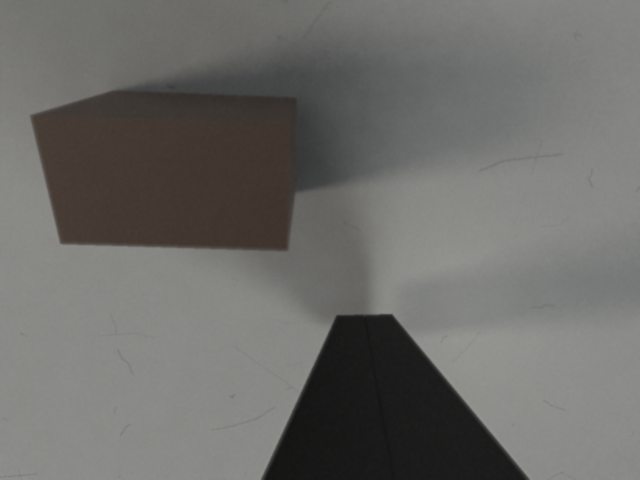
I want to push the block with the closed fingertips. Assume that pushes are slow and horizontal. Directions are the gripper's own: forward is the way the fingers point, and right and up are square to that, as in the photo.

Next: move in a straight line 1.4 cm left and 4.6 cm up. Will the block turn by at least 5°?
Yes
